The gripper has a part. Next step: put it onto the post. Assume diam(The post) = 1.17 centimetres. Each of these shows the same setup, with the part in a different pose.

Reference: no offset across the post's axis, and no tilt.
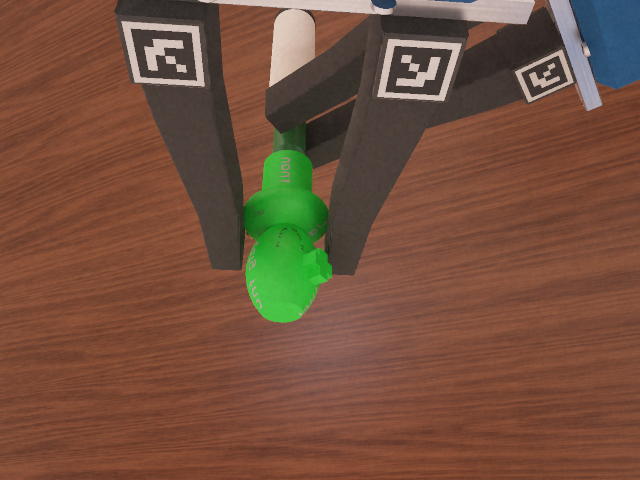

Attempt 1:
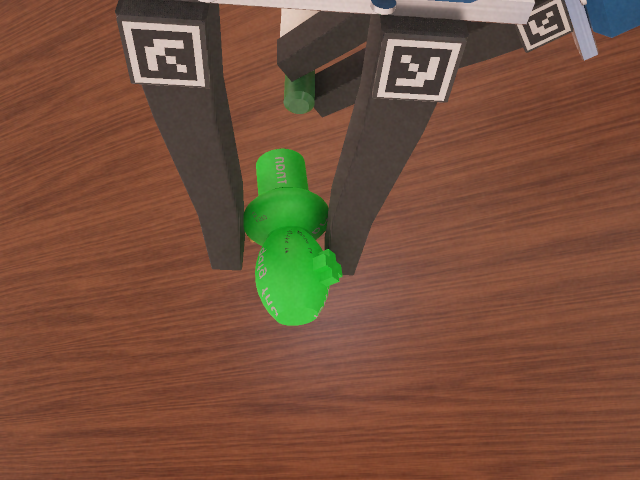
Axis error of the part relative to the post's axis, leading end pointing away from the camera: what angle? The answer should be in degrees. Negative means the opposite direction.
-2

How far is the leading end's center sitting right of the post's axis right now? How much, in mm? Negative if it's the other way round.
-5.7
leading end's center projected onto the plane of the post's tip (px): [283, 106]
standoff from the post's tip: 28.3 mm

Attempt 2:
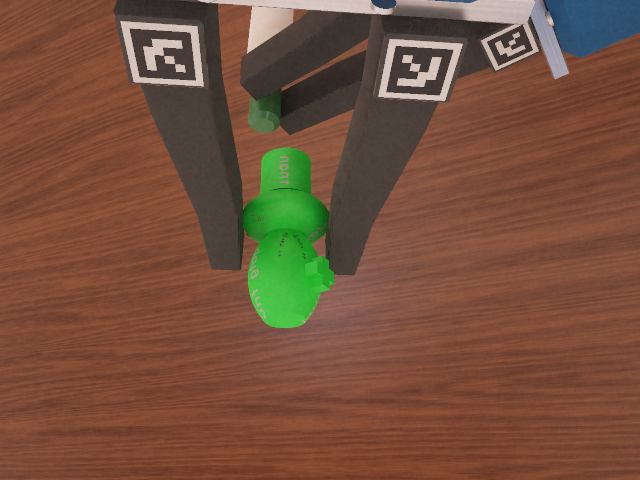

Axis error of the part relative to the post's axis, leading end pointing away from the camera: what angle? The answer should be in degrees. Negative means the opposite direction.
-3

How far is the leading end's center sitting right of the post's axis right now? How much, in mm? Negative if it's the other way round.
8.8
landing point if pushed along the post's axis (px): [288, 121]
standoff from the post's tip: 19.3 mm

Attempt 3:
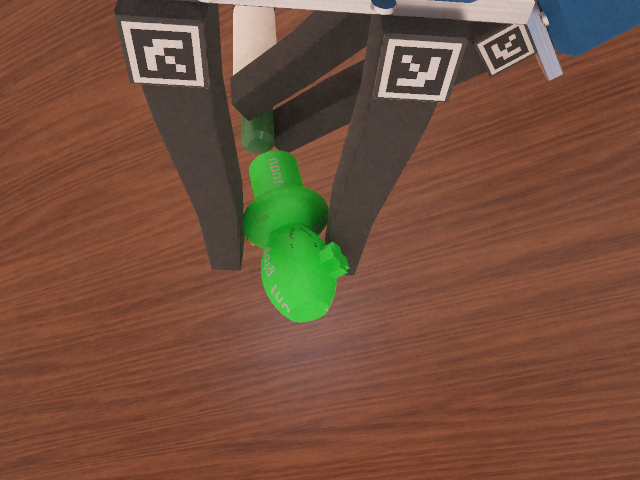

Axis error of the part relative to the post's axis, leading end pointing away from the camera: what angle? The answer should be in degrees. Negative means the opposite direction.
-1

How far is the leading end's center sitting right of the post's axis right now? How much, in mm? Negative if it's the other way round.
4.9
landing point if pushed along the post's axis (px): [272, 151]
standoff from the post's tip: 7.5 mm

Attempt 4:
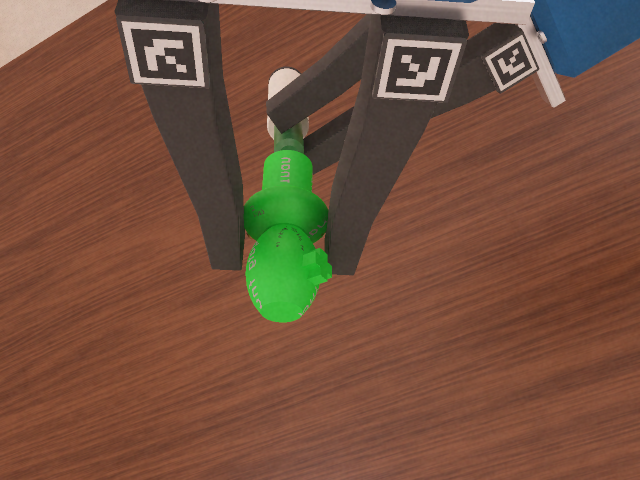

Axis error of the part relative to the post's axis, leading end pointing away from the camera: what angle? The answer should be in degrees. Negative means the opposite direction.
-21

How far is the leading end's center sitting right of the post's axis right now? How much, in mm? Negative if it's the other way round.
-0.4
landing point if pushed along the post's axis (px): [287, 145]
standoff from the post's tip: 18.1 mm
